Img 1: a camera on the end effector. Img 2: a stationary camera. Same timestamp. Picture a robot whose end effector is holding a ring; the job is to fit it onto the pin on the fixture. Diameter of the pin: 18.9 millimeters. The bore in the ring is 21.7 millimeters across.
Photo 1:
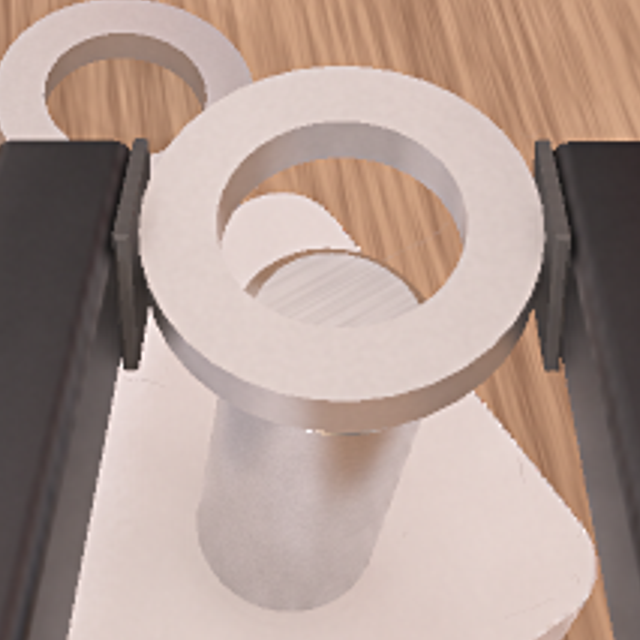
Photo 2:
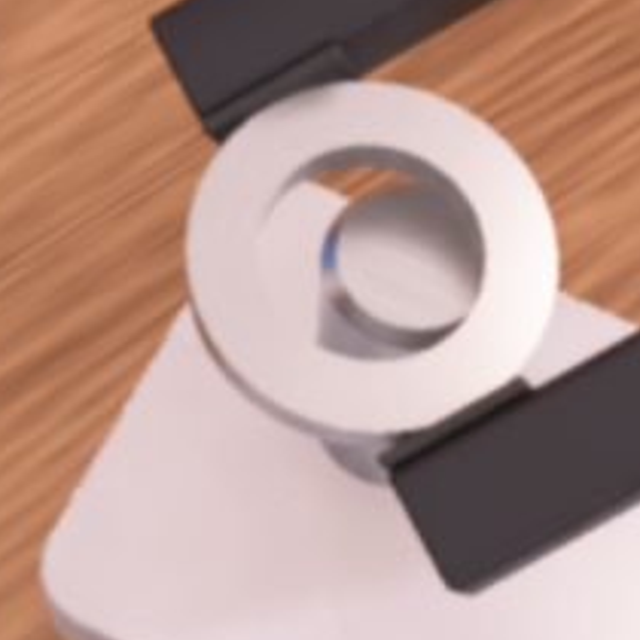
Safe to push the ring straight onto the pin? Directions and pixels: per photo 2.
No. Swing the ring's top 4.9 deg left and 6.7 deg away from the camera, pivoting on its bottom. Shift the ring 4.7 mm right and 3.6 mm away from the camera. Then guide it straight on.
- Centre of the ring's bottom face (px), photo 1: (341, 254)
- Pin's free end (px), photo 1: (339, 328)
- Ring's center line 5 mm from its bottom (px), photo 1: (341, 221)
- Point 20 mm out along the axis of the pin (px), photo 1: (376, 192)
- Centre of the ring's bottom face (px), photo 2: (366, 270)
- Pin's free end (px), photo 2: (416, 256)
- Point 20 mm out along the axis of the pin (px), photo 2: (431, 153)
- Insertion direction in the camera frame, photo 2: [-0.02, 0.50, 0.87]
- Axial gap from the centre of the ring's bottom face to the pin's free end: 2.6 mm
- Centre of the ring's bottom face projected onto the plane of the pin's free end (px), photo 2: (364, 282)
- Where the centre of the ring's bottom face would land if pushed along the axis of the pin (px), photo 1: (337, 271)
